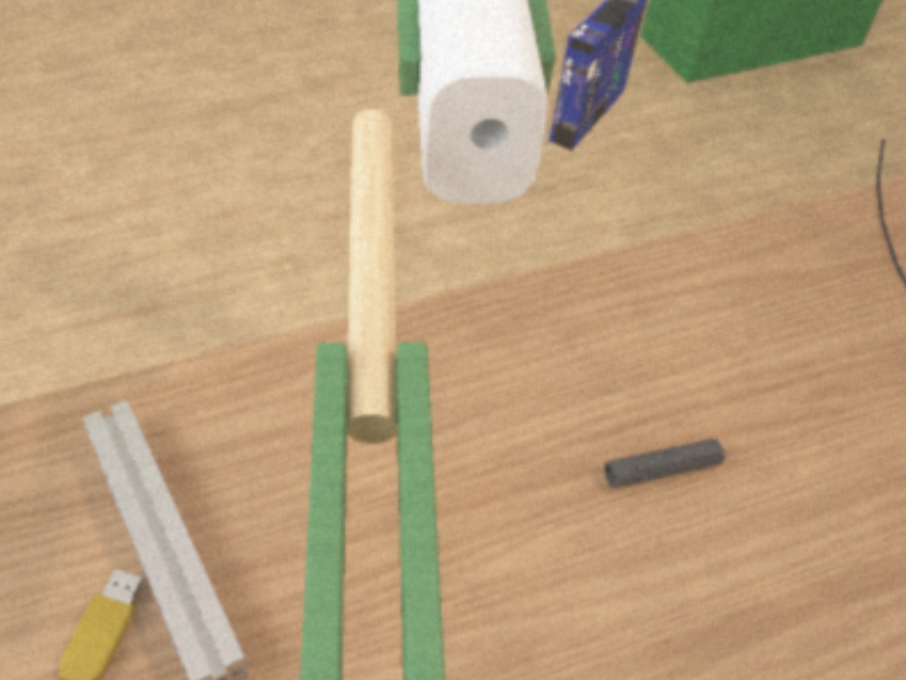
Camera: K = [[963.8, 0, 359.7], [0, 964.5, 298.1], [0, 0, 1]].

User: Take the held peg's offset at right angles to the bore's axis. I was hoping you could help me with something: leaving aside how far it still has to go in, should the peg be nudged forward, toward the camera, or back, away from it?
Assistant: back
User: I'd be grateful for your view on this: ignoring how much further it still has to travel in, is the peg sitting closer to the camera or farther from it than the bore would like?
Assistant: closer
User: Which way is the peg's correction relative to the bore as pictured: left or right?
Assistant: Right
